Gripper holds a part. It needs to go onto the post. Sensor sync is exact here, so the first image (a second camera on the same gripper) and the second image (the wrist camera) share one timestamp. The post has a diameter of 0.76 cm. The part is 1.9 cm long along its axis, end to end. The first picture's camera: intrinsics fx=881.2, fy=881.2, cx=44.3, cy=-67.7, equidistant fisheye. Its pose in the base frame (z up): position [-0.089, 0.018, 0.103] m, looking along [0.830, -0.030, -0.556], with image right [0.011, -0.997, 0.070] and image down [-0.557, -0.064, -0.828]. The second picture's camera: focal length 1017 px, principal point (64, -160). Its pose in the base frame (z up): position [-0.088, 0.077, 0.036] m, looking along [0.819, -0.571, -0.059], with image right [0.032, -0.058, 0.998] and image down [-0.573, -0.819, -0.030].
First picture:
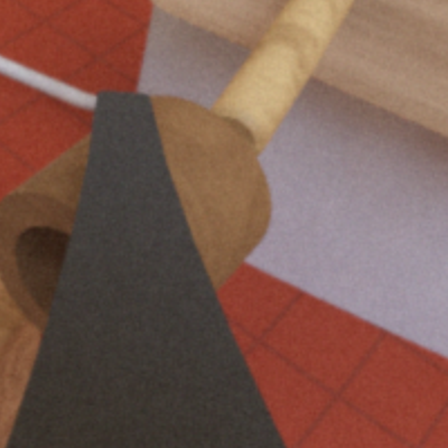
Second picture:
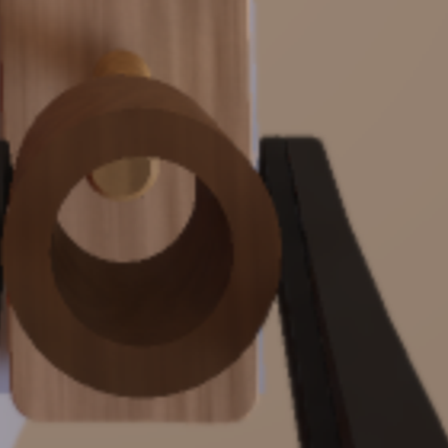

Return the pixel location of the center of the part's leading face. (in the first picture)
(187, 179)
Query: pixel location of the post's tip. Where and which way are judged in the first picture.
(231, 137)
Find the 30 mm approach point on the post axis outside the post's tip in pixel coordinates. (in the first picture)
(86, 333)
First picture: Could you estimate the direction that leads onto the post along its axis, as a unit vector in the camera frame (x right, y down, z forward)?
[0.56, -0.43, 0.71]
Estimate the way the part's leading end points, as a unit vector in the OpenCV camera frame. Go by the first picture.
[0.65, -0.32, 0.69]
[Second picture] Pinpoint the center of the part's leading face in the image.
(123, 186)
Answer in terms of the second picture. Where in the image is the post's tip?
(120, 166)
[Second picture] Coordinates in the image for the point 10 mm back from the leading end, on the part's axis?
(131, 216)
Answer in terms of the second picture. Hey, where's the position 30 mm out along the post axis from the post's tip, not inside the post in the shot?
(119, 317)
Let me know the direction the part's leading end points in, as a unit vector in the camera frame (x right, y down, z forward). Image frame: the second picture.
[-0.01, 0.10, 0.99]
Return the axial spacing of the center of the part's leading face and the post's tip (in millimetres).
8.5
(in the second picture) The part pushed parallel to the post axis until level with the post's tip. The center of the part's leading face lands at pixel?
(123, 155)
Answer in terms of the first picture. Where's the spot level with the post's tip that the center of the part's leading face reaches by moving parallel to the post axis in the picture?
(222, 131)
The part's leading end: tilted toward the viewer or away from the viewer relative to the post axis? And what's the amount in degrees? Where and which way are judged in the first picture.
2° away
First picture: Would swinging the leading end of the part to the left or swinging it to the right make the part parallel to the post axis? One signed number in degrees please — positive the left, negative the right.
8
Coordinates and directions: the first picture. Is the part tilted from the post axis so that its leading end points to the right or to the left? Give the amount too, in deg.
8° right
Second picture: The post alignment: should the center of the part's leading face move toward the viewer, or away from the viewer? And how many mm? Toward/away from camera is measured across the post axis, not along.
1.2 mm away
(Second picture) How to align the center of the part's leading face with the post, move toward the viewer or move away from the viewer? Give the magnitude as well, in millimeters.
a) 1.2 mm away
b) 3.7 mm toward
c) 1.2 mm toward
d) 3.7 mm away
a
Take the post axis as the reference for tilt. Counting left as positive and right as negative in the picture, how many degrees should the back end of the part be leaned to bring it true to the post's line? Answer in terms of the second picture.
4°
